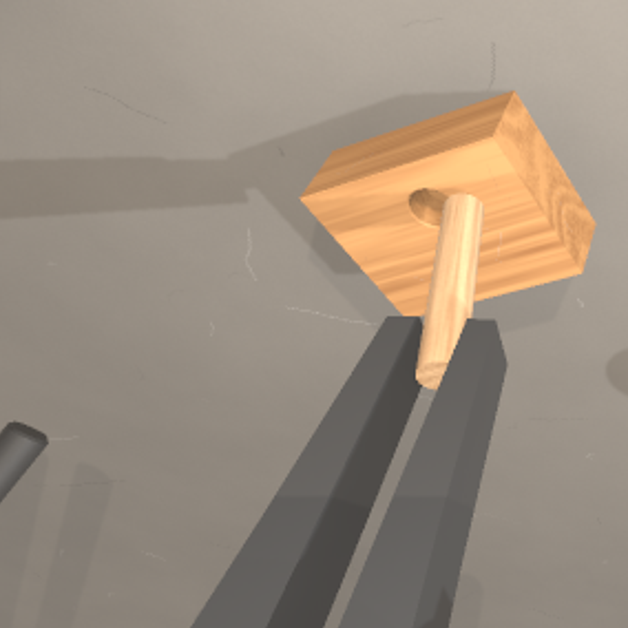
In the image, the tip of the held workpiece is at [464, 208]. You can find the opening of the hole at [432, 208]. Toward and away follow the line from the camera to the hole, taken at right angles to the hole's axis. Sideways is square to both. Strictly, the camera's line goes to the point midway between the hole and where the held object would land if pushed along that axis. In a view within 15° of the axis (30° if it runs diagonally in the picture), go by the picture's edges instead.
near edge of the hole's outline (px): [439, 193]
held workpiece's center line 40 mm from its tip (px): [442, 360]
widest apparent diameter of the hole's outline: 50 px
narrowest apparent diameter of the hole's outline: 34 px
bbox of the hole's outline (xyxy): [408, 189, 456, 227]
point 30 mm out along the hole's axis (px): [381, 308]
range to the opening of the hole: 18.9 cm
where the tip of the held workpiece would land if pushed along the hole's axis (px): [466, 202]

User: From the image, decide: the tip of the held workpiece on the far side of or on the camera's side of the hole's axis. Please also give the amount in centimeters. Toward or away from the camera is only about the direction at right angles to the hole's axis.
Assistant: camera's side, 0.6 cm

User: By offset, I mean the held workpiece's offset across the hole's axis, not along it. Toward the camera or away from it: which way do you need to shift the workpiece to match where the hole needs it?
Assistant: Away

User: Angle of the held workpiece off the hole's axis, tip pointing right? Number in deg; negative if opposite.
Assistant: -10

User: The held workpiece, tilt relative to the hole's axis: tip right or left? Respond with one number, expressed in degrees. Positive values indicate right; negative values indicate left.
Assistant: -10

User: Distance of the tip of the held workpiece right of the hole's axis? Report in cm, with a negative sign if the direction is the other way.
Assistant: 0.5

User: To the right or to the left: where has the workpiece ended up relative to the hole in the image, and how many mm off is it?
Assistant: To the right, 5 mm
